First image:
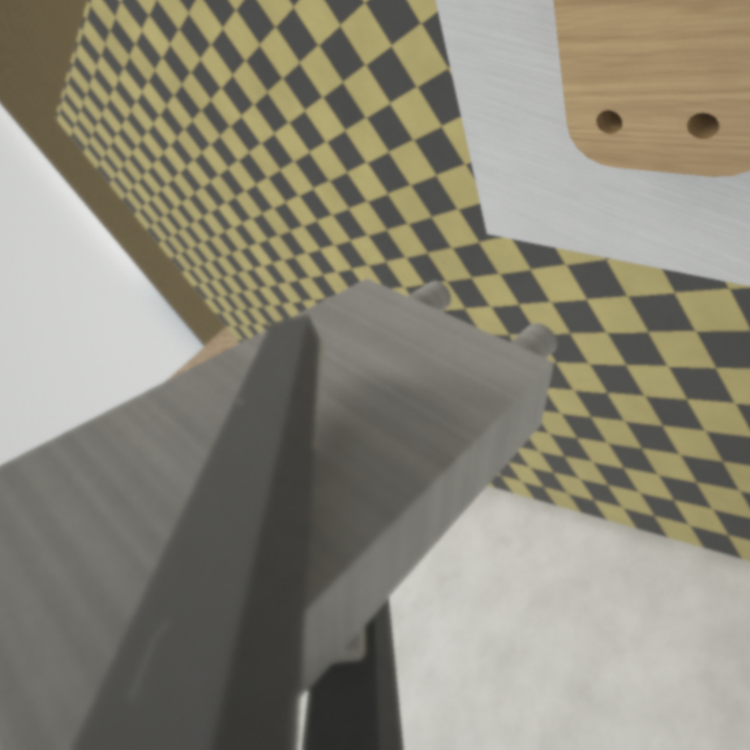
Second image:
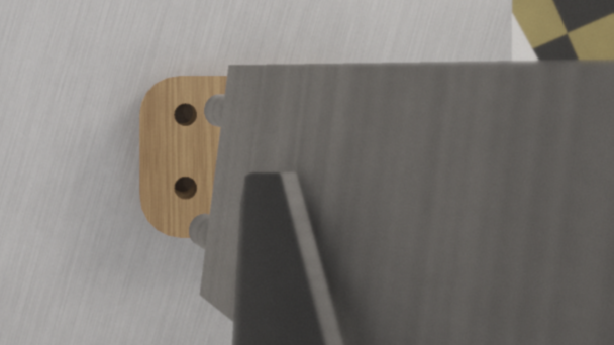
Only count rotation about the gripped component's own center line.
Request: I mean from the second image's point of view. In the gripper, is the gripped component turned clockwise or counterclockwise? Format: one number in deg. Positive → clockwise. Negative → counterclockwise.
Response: 7.9

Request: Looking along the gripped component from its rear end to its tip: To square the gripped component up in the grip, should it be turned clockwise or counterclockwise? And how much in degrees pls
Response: Counterclockwise, 7.9°

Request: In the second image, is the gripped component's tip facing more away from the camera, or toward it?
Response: Away

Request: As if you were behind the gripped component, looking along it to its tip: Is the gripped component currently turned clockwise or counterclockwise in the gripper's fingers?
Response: Clockwise
